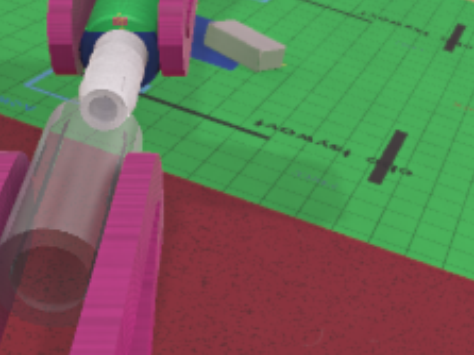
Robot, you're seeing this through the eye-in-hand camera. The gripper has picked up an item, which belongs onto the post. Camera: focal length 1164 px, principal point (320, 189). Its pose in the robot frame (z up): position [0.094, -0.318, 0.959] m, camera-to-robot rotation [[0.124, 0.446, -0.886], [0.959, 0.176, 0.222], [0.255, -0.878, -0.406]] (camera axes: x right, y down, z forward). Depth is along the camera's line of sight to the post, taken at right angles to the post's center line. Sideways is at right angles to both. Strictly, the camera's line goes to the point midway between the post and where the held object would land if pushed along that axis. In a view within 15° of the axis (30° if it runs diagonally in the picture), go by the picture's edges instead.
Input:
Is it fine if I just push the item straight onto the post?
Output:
Yes. It's lined up and straight, so push it straight on.
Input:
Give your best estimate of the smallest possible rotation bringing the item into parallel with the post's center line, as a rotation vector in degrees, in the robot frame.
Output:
[0, 0, 0]
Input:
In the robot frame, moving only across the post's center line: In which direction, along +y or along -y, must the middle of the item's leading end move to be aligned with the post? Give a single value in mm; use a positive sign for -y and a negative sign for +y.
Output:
0
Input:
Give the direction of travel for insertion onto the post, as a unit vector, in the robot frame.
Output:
[-0.99, 0.08, 0.08]
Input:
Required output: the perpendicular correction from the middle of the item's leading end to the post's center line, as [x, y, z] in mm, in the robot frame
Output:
[0.0, 0.0, 0.0]
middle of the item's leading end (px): (94, 138)
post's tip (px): (103, 109)
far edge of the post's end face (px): (97, 129)
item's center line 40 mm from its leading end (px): (50, 277)
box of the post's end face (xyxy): [80, 89, 126, 130]
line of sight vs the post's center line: 27°
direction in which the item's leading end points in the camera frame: [-0.02, -0.50, 0.87]
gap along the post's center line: 11 mm
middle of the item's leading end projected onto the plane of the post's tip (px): (103, 109)
